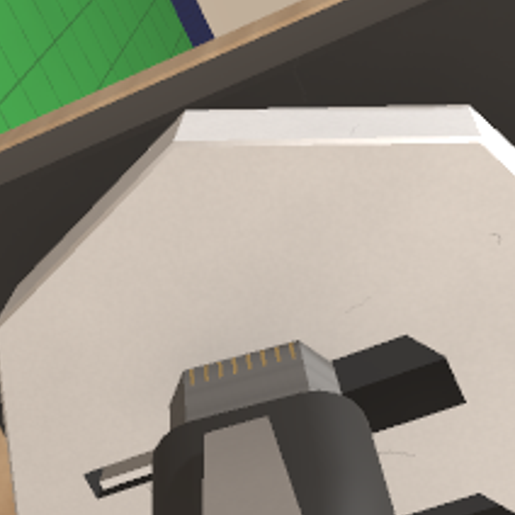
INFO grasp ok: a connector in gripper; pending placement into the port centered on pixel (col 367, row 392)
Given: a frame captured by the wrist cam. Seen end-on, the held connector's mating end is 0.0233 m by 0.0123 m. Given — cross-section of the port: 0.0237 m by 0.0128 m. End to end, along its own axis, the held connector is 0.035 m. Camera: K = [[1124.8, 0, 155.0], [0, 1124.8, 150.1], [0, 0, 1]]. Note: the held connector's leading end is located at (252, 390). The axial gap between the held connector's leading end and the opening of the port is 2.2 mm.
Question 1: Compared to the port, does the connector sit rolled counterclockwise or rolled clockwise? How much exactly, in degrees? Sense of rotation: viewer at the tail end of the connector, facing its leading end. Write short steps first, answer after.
Across its leading end, its midline runs from (171, 410) to (334, 368)
Matched to the port, that would run from (176, 421) to (329, 358)
So it's rolled about 9° clockwise
Answer: clockwise, 9°
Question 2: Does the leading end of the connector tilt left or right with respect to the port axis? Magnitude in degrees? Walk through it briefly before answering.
Leading end at (252, 390)
10 mm back along its center line: (259, 436)
If it were straight, that would be at (247, 430)
The difference has a component of 11.3 px right
At about 7.72 px/mm, that's 11.3 / 7.72 = 1.5 mm
Its tail end leans asin(1.5 / 10) = 9° that way, so its leading end points left
Answer: left, 9°
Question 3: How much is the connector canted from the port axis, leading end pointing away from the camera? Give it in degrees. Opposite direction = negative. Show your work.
If it were straight, the connector would be seen about 31° from end-on
It's seen about 36° from end-on
Its tail end leans 36 - 31 = 5° farther from the camera, so its leading end points closer to the camera
Answer: -5
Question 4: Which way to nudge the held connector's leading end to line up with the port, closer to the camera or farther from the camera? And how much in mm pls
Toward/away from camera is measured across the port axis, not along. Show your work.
Leading end at (252, 390), port at (367, 392)
Gap along the axis ≈ 2.2 mm
Pushed straight in, it lands at (253, 381)
Its miss has a component of 4.9 px closer to the camera
Scale that way ≈ 6.31 px/mm
Offset = 4.9 / 6.31 = 0.8 mm
Answer: farther, 0.8 mm
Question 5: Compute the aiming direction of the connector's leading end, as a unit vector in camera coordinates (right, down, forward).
[-0.01, -0.40, 0.92]
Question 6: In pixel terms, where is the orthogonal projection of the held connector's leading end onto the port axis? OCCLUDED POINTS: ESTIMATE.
(367, 401)
